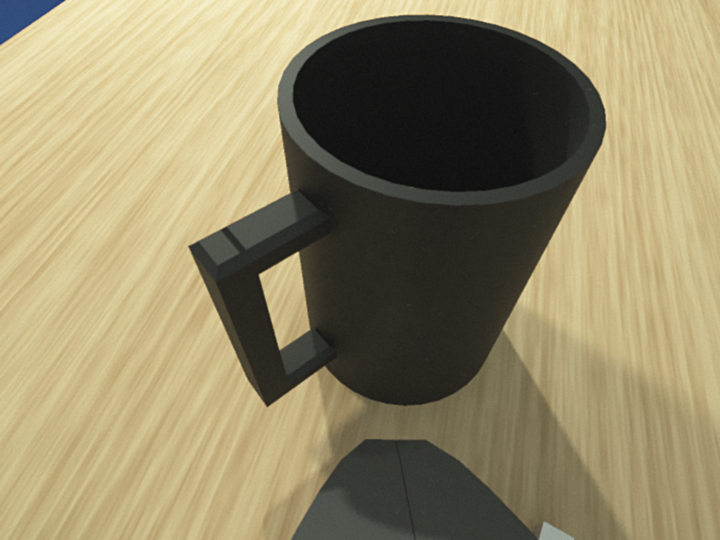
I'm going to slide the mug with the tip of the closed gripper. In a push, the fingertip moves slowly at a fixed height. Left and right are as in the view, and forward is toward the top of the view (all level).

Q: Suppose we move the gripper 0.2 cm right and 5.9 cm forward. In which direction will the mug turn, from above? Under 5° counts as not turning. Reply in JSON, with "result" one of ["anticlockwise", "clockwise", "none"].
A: {"result": "none"}

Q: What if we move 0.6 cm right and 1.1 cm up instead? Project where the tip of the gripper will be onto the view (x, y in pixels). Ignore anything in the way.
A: [424, 435]

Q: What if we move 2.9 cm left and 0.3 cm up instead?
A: [268, 444]

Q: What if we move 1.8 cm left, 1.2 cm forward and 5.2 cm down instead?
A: [329, 454]

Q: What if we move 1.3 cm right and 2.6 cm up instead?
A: [475, 409]

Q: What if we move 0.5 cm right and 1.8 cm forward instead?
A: [409, 375]

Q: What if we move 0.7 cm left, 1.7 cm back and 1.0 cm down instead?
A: [366, 537]
